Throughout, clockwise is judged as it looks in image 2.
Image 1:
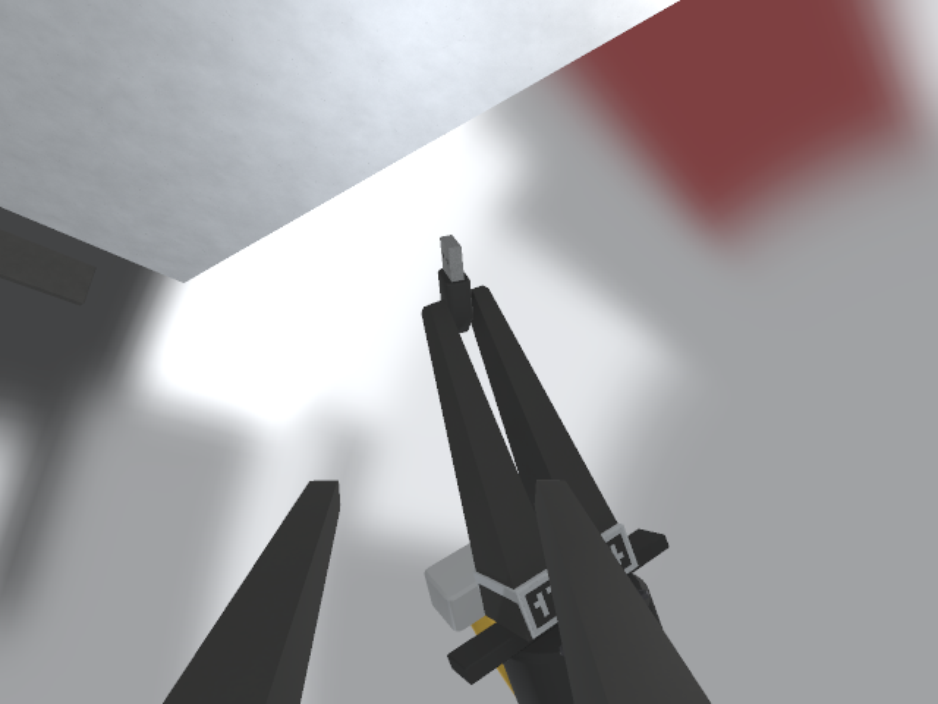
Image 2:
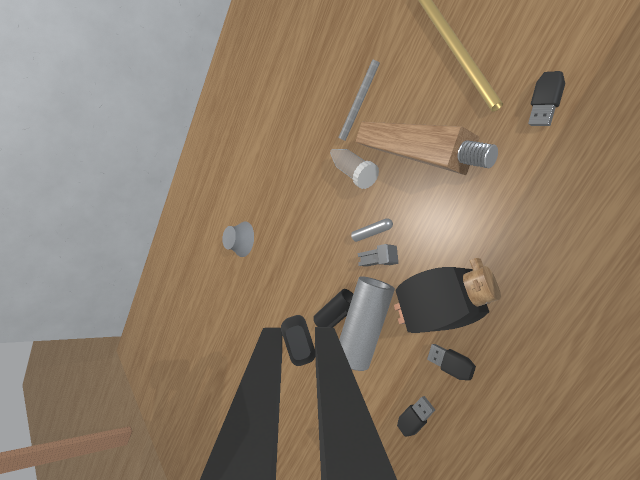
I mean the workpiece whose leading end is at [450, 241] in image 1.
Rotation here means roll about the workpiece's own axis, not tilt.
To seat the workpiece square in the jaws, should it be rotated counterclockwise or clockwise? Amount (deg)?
18° clockwise

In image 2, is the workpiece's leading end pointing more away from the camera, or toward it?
Away
